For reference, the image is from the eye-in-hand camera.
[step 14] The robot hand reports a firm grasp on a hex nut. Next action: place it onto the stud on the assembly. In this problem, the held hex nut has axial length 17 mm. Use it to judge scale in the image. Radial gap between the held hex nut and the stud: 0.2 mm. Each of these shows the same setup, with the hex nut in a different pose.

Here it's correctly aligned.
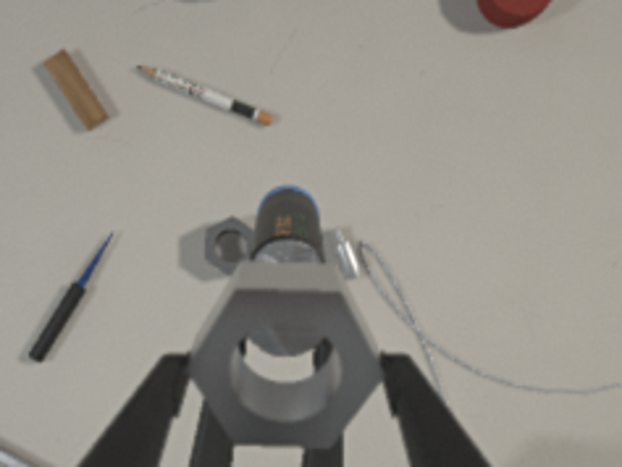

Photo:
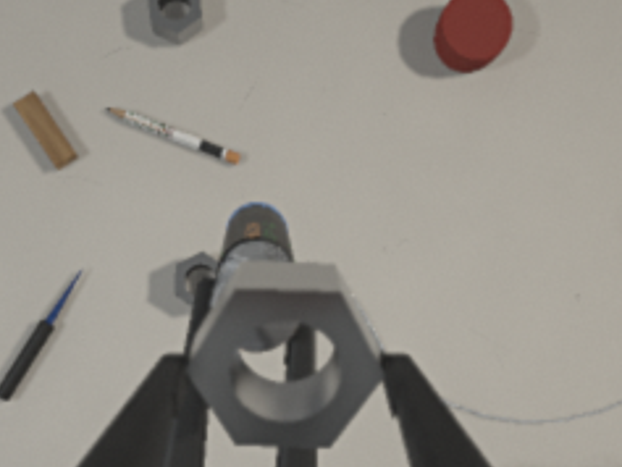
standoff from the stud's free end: 9.5 mm

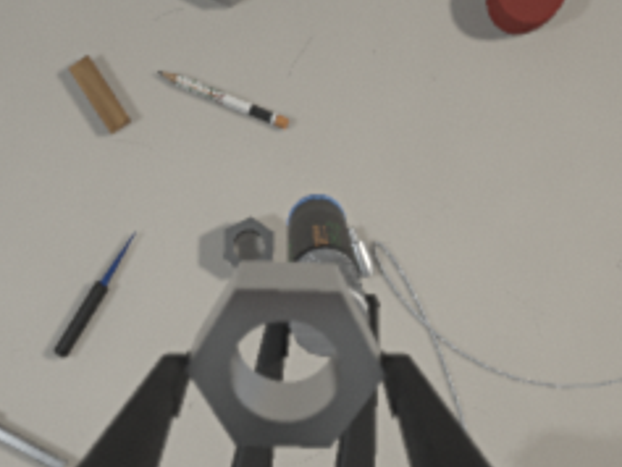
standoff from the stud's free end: 26.7 mm

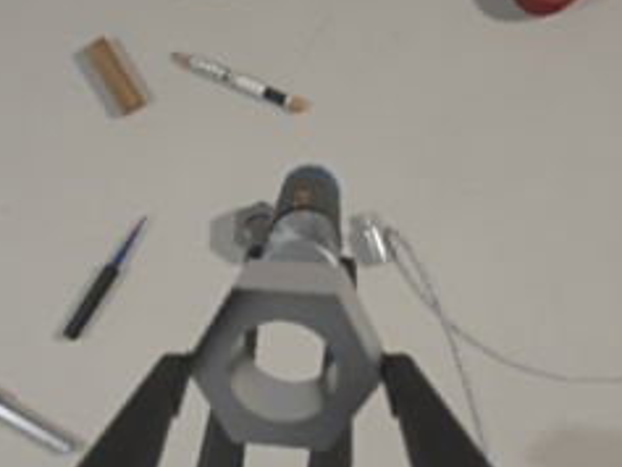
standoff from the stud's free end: 24.1 mm

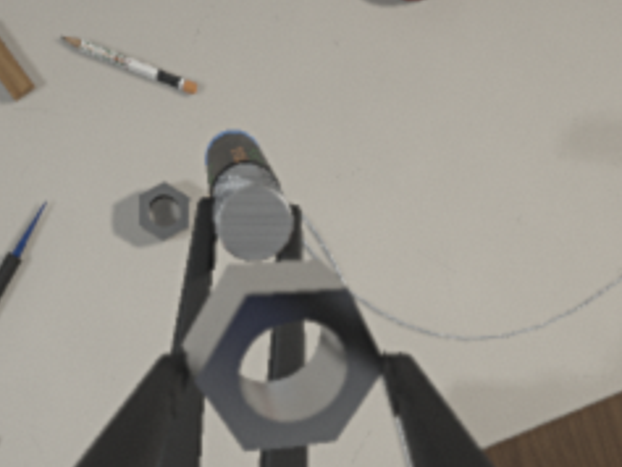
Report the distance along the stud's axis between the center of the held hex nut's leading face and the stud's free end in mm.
Unclear from nearly end-on: roughly 30 to 49 mm. A look from the side would help.

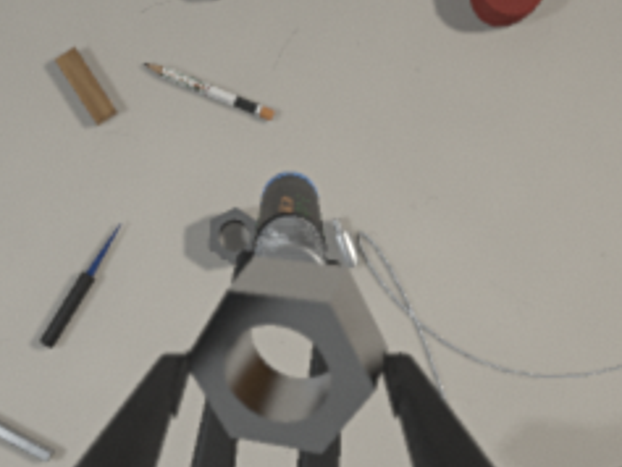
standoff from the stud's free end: 33.1 mm

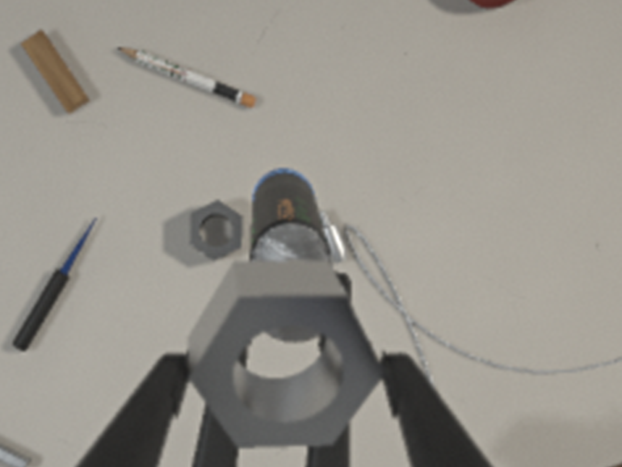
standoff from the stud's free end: 11.4 mm

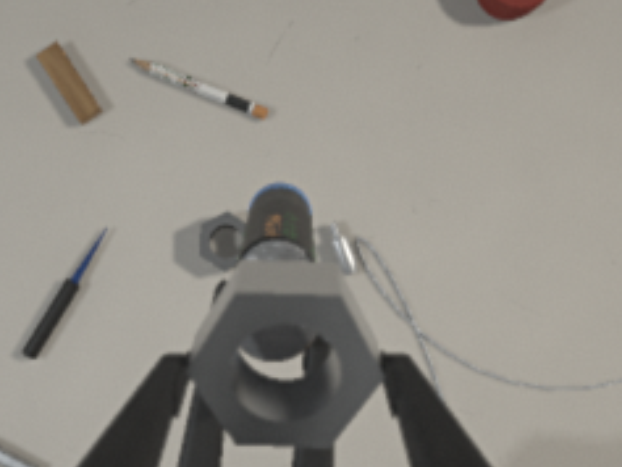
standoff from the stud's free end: 7.1 mm
